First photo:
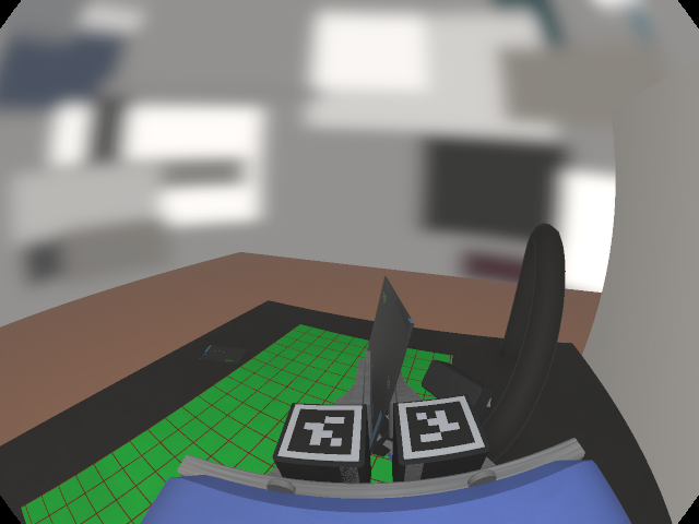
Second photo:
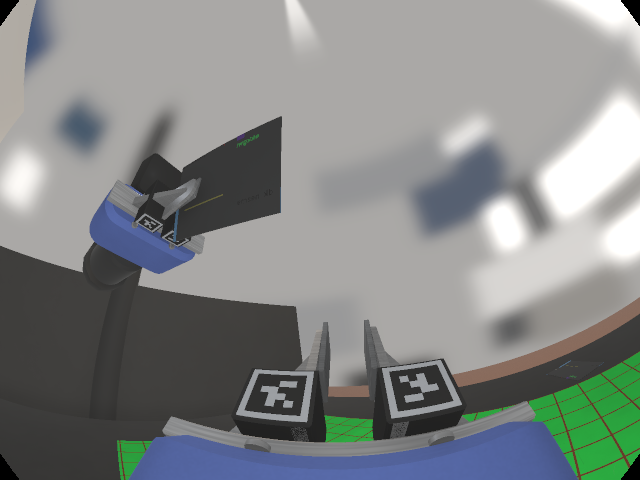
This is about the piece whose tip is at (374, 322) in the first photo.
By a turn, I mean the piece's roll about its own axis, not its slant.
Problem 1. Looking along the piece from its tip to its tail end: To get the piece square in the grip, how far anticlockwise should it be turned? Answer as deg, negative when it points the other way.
-16
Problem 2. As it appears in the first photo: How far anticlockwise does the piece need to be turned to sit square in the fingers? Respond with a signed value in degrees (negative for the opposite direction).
16
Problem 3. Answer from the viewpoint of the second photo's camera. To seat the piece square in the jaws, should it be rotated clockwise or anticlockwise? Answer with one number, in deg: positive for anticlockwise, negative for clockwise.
-16
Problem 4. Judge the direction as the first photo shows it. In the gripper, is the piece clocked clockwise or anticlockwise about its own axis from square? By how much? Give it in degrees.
16° clockwise
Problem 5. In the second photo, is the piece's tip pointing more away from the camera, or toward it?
Toward
